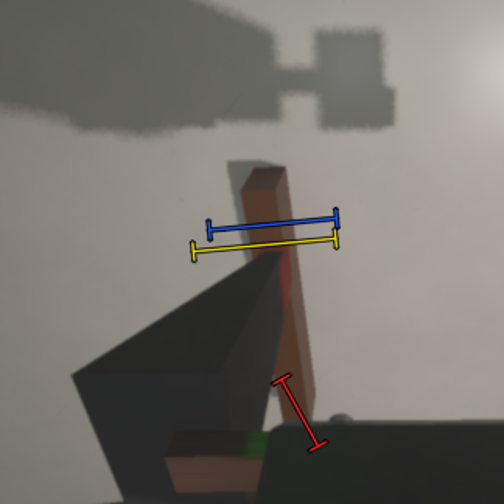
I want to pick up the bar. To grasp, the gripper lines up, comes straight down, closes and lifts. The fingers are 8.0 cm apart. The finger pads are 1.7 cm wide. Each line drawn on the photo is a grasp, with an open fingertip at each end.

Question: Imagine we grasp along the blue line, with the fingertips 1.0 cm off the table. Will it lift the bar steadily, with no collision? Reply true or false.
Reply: true
